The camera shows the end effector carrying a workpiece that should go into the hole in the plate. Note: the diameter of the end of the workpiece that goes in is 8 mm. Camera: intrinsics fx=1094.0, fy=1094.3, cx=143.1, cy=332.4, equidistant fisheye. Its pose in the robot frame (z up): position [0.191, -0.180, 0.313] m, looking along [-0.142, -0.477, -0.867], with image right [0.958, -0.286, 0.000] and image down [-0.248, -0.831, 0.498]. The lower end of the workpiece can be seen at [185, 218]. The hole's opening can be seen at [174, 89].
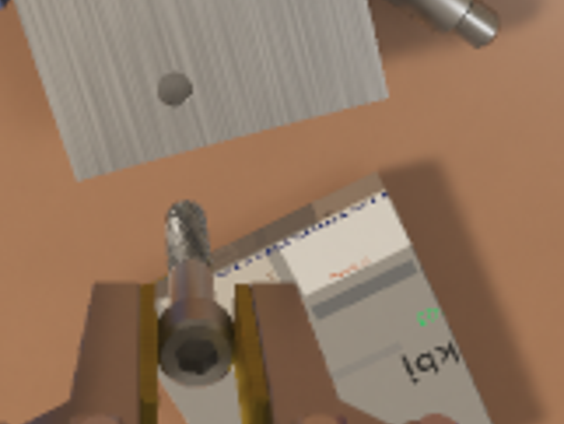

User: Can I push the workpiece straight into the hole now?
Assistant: Yes. It's lined up and straight, so push it straight in.

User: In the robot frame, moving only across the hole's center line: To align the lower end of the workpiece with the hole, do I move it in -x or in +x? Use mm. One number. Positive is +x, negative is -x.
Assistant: 0

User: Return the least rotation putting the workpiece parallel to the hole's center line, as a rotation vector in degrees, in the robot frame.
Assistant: [0, 0, 0]

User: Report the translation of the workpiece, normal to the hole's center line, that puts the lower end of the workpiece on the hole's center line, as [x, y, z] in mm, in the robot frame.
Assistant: [0.1, 0.2, 0.0]
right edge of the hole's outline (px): [192, 87]
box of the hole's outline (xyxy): [156, 72, 192, 106]
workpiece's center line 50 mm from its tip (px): [196, 348]
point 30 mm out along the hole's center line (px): [177, 125]
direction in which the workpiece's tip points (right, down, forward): [0.00, -0.50, 0.87]

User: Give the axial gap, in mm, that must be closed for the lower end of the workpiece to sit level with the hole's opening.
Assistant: Hard to tell from this far: roughly 77 to 108 mm. A closer look would help.
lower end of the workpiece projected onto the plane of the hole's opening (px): [174, 90]
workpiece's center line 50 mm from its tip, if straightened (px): [196, 349]
